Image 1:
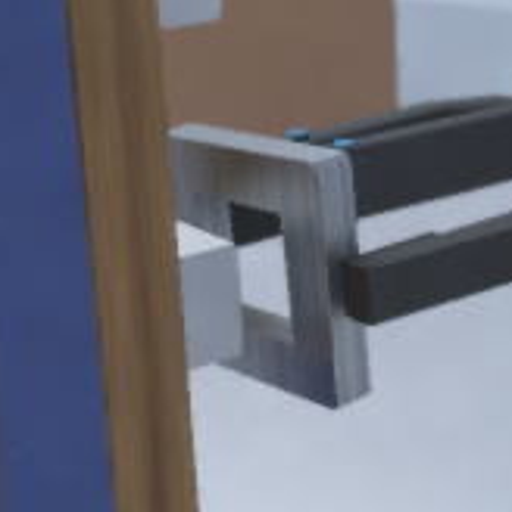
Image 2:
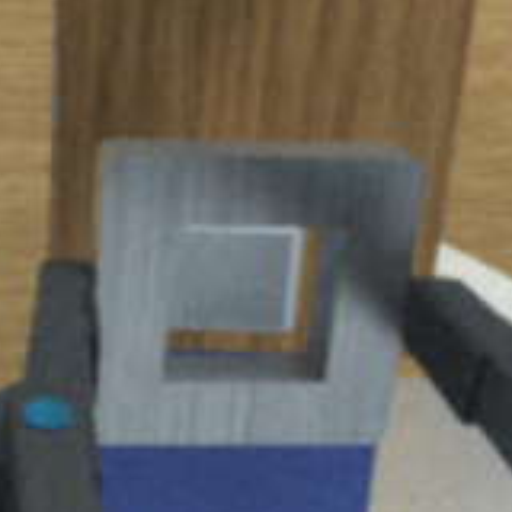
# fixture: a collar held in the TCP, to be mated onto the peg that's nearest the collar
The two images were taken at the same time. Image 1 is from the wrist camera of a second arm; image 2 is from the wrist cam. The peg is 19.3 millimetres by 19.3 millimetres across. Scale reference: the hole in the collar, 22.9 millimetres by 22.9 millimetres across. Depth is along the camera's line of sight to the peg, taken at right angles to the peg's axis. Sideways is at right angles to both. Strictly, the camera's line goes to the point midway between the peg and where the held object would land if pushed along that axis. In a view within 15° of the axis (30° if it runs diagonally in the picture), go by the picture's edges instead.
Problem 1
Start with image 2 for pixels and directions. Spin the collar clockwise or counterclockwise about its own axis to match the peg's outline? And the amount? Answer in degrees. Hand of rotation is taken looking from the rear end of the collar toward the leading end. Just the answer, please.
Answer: Counterclockwise, 1°
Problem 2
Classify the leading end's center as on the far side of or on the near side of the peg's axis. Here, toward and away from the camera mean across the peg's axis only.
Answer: Near side
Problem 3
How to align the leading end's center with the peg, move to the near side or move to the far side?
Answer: Far side
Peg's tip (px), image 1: [215, 282]
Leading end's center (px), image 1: [242, 266]
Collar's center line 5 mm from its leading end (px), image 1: [264, 258]
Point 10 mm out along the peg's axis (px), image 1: [264, 268]
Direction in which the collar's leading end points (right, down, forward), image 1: [-0.78, 0.26, -0.57]
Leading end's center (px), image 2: [235, 282]
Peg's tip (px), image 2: [236, 279]
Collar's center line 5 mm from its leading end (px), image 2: [246, 299]
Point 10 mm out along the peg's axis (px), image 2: [250, 313]
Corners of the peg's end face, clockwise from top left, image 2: [187, 230], [293, 233], [283, 326], [181, 323]
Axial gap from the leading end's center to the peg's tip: 4.8 mm
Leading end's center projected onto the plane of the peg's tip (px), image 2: [229, 267]
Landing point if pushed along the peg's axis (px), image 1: [218, 273]
